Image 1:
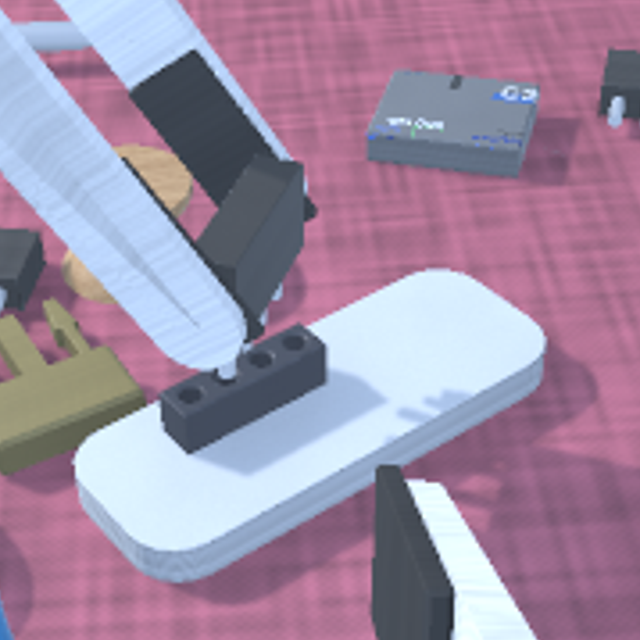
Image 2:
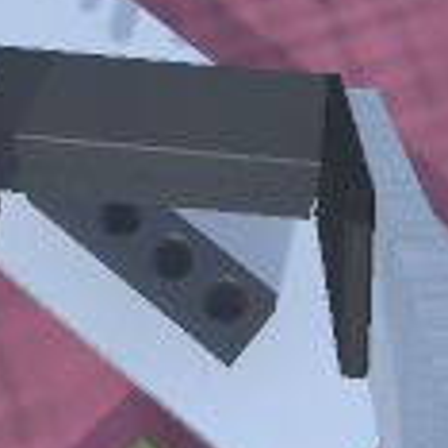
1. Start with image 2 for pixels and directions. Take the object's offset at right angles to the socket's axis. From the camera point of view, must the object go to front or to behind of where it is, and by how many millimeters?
To front, 2 mm

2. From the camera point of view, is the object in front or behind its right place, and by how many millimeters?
Behind, 2 mm

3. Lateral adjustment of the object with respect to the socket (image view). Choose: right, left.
Left

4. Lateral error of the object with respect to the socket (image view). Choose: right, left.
Right

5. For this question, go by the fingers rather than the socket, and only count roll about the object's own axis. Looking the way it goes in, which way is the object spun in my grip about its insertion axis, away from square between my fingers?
Clockwise

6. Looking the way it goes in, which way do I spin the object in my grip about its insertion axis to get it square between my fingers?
Counterclockwise

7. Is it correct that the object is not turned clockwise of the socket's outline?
Yes
